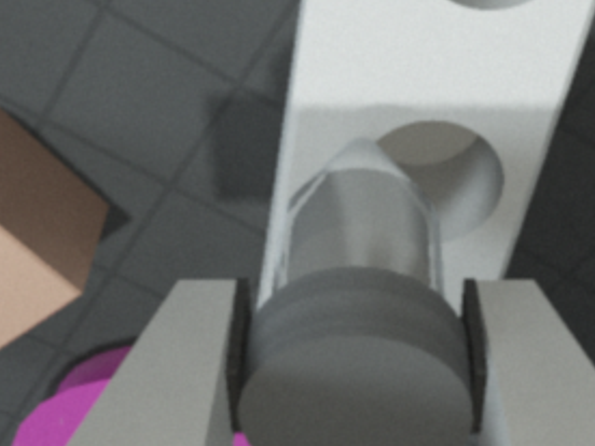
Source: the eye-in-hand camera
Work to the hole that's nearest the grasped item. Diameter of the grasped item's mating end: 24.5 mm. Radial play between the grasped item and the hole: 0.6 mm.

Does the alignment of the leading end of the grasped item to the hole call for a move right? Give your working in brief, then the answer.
Tip at (361, 152), hole at (429, 185)
Gap along the axis ≈ 0.3 mm
Pushed straight in, it lands at (361, 151)
Its miss has a component of 65.6 px left
Scale that way ≈ 5.91 px/mm
Offset = 65.6 / 5.91 = 11.1 mm
So: Yes
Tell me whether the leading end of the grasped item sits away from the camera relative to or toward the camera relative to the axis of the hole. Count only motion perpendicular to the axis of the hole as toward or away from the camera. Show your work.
Tip at (361, 152), hole at (429, 185)
Gap along the axis ≈ 0.3 mm
Pushed straight in, it lands at (361, 151)
Its miss has a component of 38.1 px toward the camera
Scale that way ≈ 4.98 px/mm
Offset = 38.1 / 4.98 = 7.7 mm
So: Toward
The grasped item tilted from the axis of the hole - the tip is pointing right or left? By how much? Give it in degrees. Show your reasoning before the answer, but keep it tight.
Tip at (361, 152)
50 mm back along its center line: (356, 367)
If it were straight, that would be at (364, 359)
The difference has a component of 8.3 px left
At about 7.61 px/mm, that's 8.3 / 7.61 = 1.1 mm
Its tail end leans asin(1.1 / 50) = 1° that way, so its tip points right
So: 1° right
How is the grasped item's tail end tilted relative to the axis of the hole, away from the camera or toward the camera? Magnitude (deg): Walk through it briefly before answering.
If it were straight, the grasped item would be seen about 32° from end-on
It's seen about 34° from end-on
Its tail end leans 34 - 32 = 2° away from the camera, so its tip points toward the camera
So: 2° away
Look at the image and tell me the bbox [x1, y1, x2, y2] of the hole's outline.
[354, 120, 503, 245]
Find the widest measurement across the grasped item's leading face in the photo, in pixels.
37
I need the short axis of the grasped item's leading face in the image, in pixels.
31
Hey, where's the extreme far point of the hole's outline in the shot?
(430, 244)
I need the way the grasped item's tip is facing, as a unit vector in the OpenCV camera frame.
[0.02, -0.68, 0.73]
